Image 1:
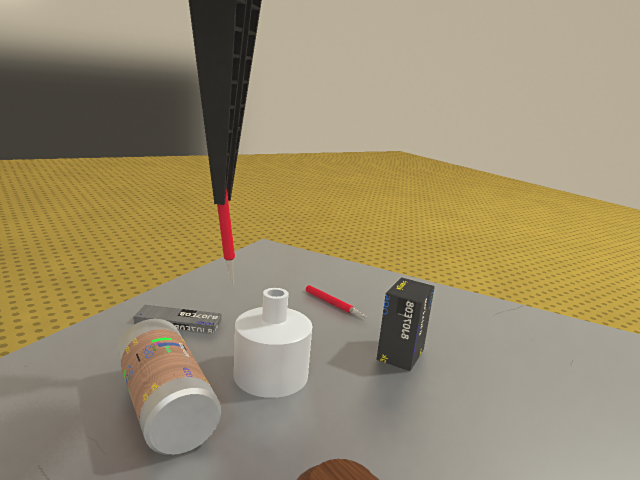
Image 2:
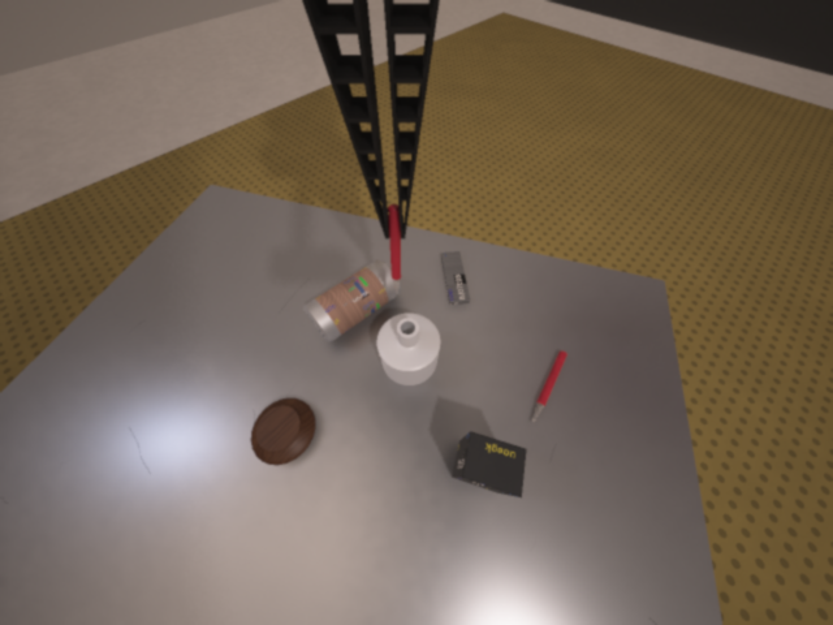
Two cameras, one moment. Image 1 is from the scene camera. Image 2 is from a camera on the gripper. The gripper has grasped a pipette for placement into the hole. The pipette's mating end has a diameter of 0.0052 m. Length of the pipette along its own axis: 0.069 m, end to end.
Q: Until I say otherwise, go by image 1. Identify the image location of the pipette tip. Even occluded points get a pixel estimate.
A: (232, 284)
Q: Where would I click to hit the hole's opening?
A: (275, 293)
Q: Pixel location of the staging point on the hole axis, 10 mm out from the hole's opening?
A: (276, 278)
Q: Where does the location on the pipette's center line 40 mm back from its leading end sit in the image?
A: (224, 220)
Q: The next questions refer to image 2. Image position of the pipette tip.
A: (396, 294)
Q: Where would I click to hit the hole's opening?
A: (407, 327)
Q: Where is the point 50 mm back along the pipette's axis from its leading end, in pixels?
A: (395, 236)
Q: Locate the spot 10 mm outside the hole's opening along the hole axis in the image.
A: (407, 320)
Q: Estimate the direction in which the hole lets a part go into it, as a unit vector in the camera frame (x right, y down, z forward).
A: [0.00, 0.50, 0.87]
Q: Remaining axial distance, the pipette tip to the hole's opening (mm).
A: 4.9 mm
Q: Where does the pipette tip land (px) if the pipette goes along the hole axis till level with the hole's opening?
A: (397, 297)
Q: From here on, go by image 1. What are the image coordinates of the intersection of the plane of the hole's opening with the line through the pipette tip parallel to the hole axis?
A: (232, 292)
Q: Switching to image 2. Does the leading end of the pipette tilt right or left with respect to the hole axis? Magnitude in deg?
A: left, 3°
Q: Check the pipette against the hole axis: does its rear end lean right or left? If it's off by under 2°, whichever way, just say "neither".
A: right
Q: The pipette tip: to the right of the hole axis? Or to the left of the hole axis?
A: left
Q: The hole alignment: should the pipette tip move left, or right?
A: right
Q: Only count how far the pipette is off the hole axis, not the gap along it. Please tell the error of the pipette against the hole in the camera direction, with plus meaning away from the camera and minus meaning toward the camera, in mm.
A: +25.4 mm
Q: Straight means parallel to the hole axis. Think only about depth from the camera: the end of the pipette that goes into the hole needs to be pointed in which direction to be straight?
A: Away from the camera
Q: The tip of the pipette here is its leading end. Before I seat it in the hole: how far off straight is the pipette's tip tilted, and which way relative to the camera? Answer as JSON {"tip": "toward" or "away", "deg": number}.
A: {"tip": "toward", "deg": 9}
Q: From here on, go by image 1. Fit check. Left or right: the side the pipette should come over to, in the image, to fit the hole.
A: Right
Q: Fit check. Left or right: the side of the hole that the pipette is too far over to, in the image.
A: Left
